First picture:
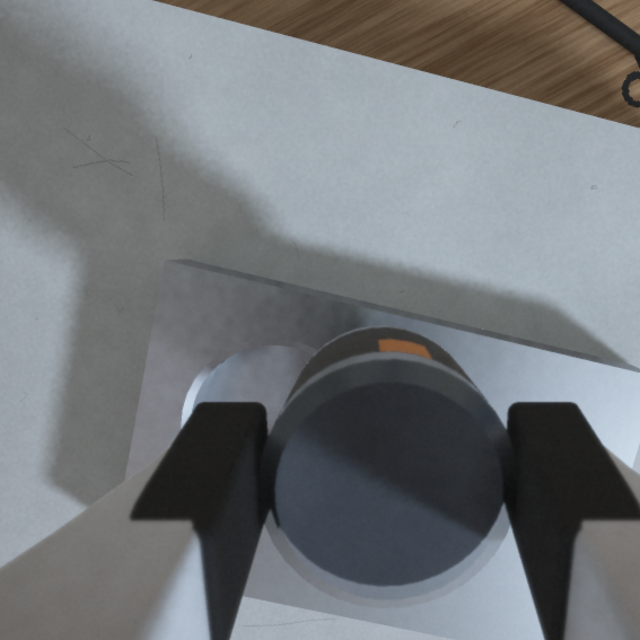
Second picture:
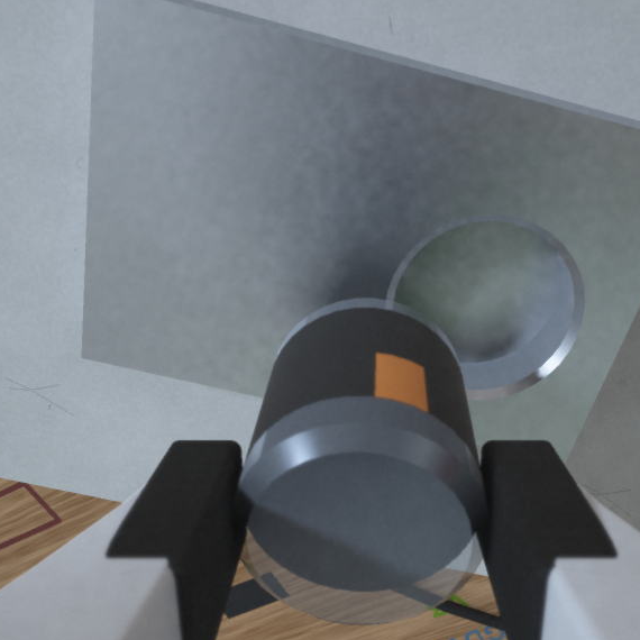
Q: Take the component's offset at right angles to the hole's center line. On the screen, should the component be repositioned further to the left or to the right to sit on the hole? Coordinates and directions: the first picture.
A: It should be repositioned further to the left.

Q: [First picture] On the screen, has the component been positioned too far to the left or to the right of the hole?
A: It has been positioned too far to the right.

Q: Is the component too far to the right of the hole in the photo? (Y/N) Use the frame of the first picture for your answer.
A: Y

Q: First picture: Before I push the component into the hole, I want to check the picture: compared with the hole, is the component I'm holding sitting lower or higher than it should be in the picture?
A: higher
